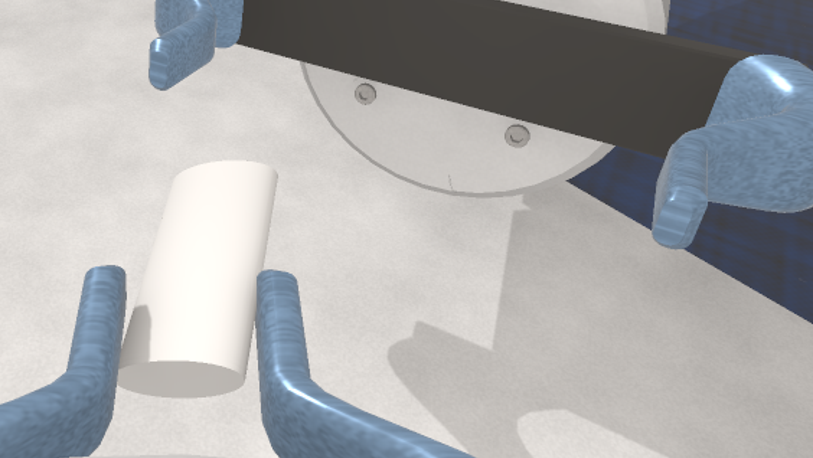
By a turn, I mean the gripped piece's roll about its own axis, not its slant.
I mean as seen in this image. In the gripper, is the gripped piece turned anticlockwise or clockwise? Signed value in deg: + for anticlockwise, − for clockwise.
19.6
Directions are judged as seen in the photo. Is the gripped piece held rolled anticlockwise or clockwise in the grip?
anticlockwise
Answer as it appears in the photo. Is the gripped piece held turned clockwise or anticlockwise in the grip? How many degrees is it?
19.6° anticlockwise
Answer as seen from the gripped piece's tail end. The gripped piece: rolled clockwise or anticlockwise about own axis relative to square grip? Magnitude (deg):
19.6° anticlockwise
